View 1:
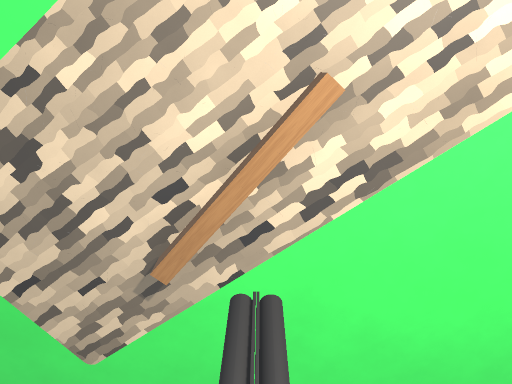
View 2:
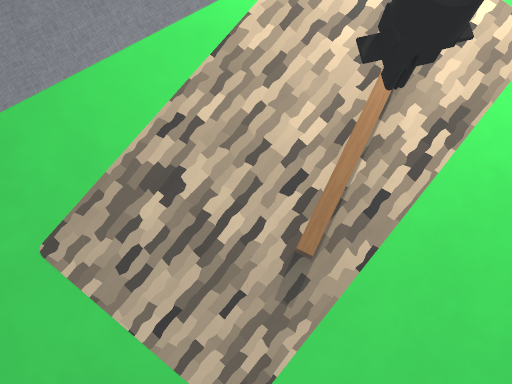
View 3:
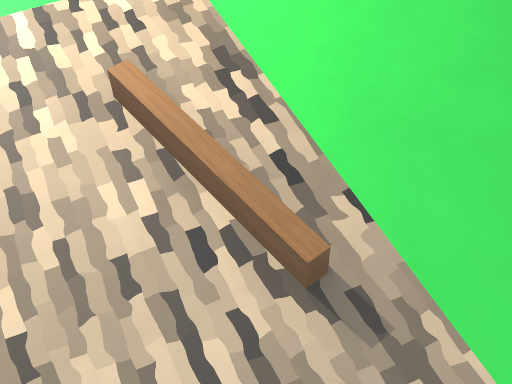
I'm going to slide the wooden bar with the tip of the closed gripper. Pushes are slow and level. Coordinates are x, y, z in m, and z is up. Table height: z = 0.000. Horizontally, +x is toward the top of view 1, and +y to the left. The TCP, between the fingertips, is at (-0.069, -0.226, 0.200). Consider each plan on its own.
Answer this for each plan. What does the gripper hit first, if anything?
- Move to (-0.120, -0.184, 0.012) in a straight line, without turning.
The wooden bar
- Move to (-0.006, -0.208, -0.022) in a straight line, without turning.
The table
